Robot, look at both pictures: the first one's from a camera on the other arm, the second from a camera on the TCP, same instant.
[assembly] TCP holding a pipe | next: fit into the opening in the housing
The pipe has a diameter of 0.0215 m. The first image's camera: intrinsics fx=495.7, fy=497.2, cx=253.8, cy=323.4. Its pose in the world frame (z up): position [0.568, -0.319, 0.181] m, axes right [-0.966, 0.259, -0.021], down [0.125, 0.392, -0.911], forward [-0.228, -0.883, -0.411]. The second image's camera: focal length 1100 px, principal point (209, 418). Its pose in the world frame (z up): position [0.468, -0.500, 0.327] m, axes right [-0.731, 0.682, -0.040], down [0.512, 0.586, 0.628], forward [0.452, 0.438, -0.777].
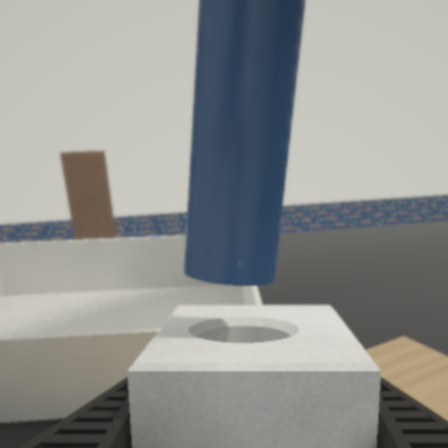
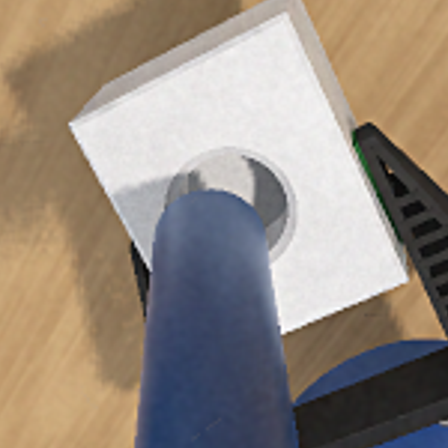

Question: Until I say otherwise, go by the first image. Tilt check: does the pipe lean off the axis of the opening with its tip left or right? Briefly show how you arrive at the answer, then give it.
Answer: Tip at (229, 274)
50 mm back along its center line: (249, 35)
If it were straight, that would be at (226, 39)
The difference has a component of 22.6 px right
At about 4.79 px/mm, that's 22.6 / 4.79 = 4.7 mm
Its rear end leans asin(4.7 / 50) = 5° that way, so its tip points left
Final answer: left
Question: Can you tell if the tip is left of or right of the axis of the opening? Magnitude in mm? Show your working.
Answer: Tip at (229, 274), opening at (243, 328)
Gap along the axis ≈ 13.1 mm
Pushed straight in, it lands at (230, 328)
Its miss has a component of 13.7 px left
Scale that way ≈ 4.13 px/mm
Offset = 13.7 / 4.13 = 3.3 mm
Final answer: left, 3.3 mm
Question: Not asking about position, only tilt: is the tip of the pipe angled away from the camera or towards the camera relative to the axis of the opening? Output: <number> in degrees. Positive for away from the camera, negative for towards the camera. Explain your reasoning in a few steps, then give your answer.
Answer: If it were straight, the pipe would be seen about 82° from end-on
It's seen about 78° from end-on
Its rear end leans 82 - 78 = 4° towards the camera, so its tip points away from the camera
Final answer: +4
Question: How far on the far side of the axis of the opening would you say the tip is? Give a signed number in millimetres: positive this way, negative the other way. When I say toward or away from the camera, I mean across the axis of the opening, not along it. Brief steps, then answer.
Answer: The first image: tip at (229, 274), opening at (243, 328)
The second image: tip at (209, 243), opening at (230, 213)
Let g be the gap along the axis, d the offset away from the first image's camera, and s the offset to the right in the first image
s ≈ -3.3 mm
In the first image it looks 12.7 mm out along the axis: 0.97 g + 0.24 d = 12.7
In the second image it looks 6.6 mm out along the axis: 0.32 g - 0.67 d - 0.67 s = 6.6
Solving: g = 13.2 mm, d = -0.3 mm
Final answer: -0.3
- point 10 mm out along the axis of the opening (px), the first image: (243, 287)
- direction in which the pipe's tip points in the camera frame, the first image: [-0.10, 0.95, 0.30]
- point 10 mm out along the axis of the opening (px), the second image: (225, 229)
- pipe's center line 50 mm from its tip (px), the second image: (213, 363)
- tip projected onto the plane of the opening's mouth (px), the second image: (216, 221)
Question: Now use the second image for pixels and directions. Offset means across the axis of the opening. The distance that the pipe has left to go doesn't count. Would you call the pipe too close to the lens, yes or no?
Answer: No
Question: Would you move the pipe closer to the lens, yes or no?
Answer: Yes
